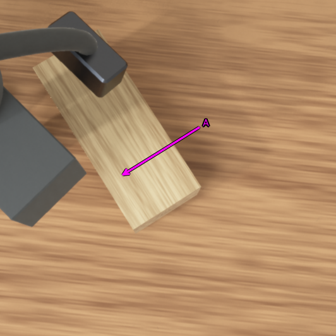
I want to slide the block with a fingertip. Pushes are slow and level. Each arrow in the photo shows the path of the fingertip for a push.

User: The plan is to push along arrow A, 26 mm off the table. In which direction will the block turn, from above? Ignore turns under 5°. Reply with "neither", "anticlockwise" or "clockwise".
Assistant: clockwise
